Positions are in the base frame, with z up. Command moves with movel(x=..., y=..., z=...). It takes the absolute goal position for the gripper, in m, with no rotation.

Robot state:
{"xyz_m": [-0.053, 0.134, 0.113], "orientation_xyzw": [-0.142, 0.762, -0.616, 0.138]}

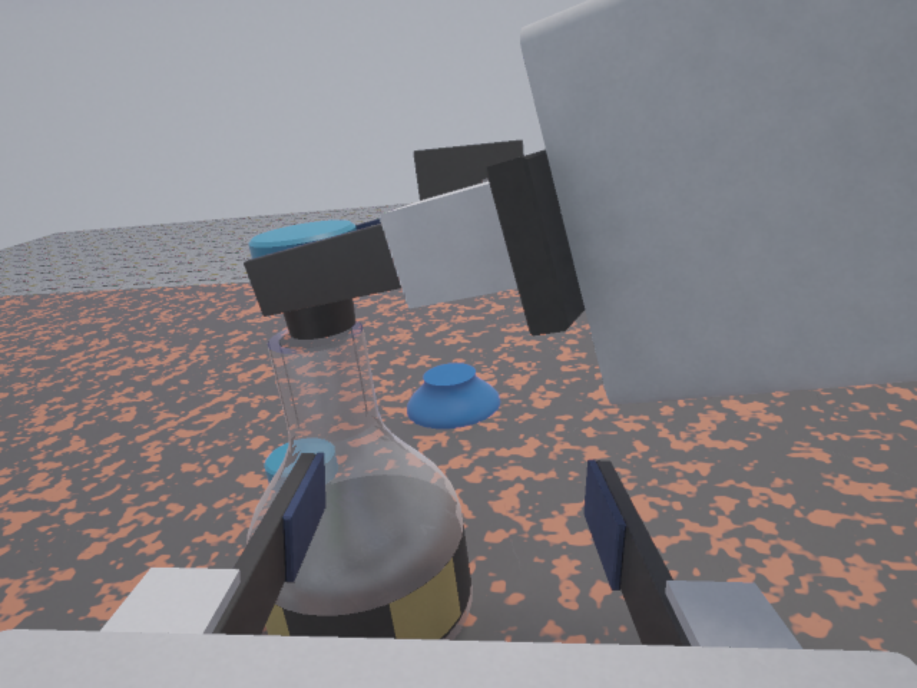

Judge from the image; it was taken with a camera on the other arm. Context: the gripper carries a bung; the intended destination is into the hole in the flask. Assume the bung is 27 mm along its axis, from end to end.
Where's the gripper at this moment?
[-0.053, 0.134, 0.113]

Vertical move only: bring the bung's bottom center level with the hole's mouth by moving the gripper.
movel(x=-0.053, y=0.134, z=0.111)
